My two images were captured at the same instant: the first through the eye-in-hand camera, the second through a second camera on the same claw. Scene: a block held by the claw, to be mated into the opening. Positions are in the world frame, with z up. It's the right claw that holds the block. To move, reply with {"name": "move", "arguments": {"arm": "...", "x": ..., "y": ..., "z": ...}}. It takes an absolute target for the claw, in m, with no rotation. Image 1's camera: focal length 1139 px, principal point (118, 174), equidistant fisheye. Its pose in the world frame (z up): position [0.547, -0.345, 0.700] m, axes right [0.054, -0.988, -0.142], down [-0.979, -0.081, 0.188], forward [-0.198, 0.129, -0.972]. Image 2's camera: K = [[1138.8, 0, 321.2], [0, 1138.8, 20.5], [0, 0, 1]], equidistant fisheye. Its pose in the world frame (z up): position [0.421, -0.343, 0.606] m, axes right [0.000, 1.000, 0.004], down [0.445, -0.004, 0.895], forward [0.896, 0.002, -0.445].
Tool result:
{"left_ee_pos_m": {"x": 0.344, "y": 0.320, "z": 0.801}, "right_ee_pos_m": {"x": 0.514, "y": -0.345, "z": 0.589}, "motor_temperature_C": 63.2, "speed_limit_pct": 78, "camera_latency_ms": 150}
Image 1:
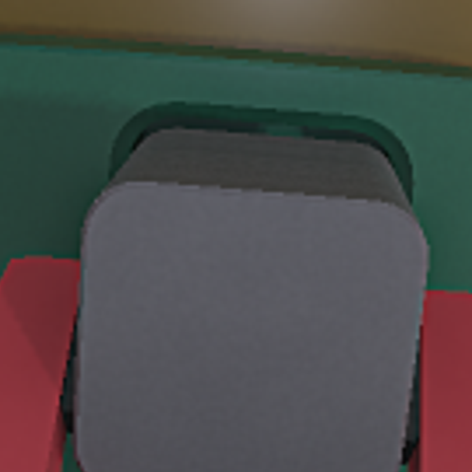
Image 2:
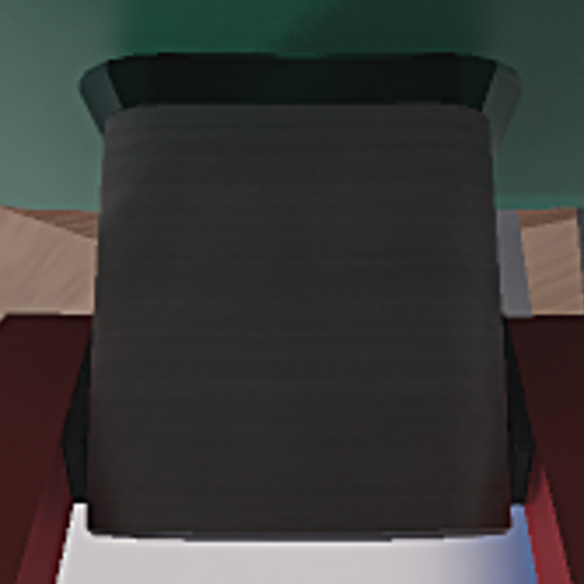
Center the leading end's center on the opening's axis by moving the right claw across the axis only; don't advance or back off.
{"name": "move", "arguments": {"arm": "right", "x": 0.514, "y": -0.345, "z": 0.589}}
